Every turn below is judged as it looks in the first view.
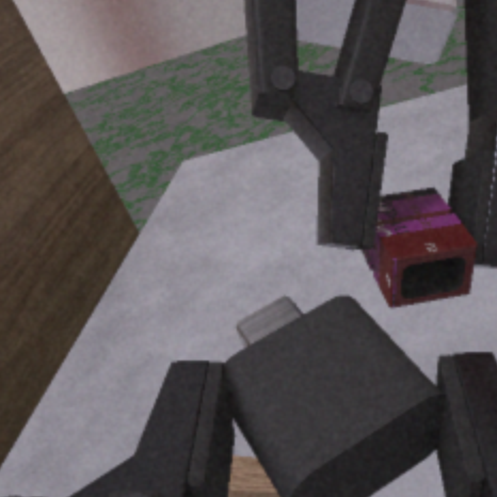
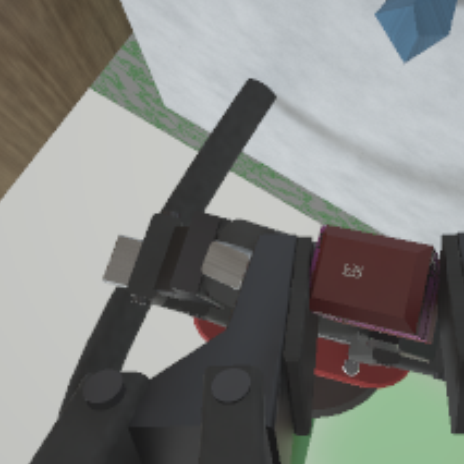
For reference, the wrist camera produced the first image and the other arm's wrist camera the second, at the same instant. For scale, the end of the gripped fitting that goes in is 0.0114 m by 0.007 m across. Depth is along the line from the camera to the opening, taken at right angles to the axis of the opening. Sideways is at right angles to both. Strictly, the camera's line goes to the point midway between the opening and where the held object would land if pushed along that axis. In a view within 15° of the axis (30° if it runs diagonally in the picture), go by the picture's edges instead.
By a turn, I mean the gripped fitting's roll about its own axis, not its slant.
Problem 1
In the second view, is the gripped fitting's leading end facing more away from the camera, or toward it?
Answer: Toward
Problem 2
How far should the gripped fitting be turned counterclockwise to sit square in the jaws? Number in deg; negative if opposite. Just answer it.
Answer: -7
